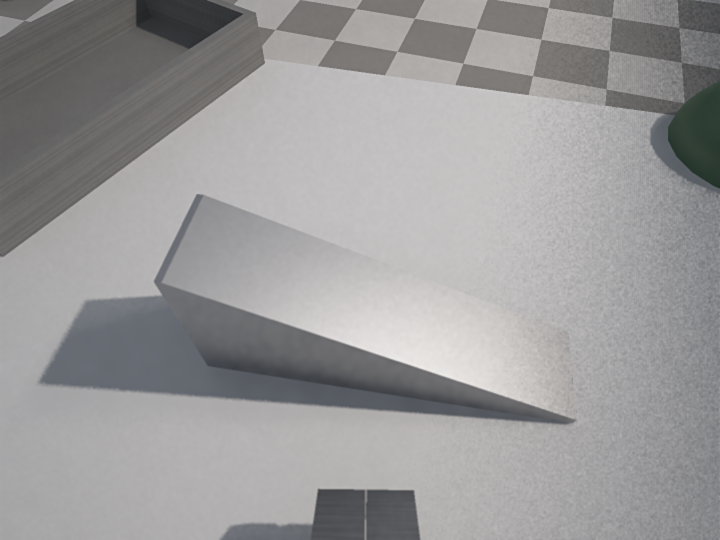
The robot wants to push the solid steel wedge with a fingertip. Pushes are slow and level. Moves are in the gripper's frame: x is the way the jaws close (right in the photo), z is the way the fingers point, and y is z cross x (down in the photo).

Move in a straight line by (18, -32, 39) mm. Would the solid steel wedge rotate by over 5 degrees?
Yes.
